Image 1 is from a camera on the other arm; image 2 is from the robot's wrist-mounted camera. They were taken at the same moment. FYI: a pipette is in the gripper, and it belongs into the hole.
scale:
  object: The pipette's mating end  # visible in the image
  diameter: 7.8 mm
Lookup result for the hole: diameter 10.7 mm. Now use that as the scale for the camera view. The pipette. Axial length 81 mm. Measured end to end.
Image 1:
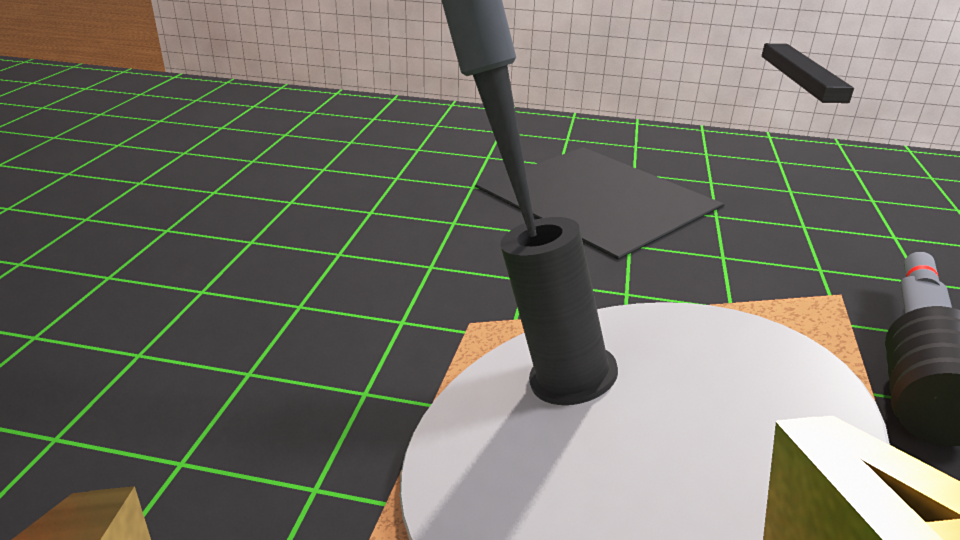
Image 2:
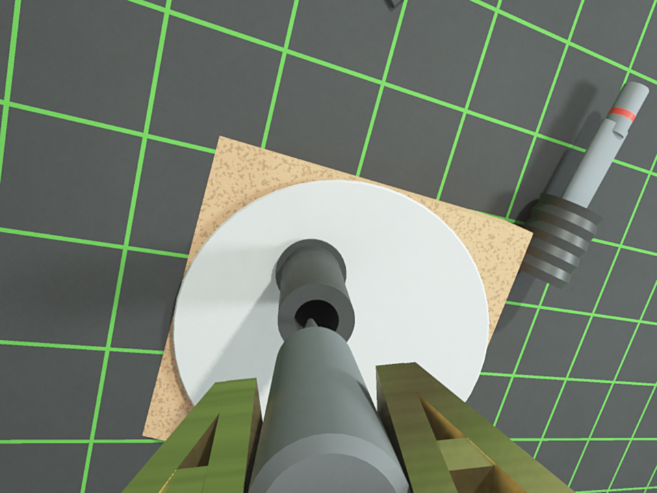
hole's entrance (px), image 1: (539, 235)
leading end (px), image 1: (533, 235)
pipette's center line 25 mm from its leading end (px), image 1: (505, 128)
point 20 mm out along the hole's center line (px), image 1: (519, 154)
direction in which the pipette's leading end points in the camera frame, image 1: [0.27, 0.93, 0.25]
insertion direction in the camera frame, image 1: [0.25, 0.86, 0.45]
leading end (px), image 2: (310, 321)
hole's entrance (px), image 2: (316, 320)
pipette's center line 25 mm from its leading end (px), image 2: (312, 345)
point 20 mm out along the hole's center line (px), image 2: (320, 358)
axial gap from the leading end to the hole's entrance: 0.000 m
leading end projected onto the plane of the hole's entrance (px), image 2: (310, 321)
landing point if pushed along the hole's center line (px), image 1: (533, 237)
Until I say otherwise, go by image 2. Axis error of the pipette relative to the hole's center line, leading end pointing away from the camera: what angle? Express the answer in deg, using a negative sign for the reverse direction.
12
